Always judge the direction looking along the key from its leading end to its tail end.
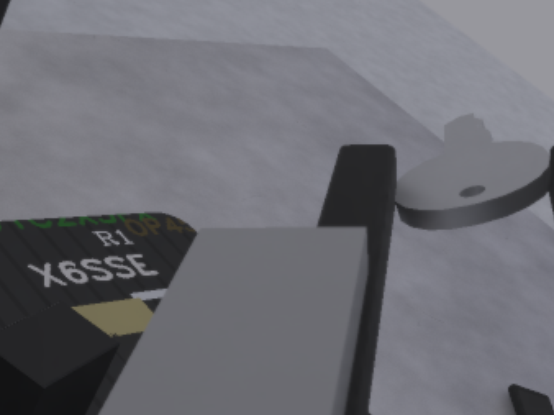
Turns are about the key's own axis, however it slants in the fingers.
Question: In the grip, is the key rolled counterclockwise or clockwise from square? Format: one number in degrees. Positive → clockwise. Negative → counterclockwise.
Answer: +13
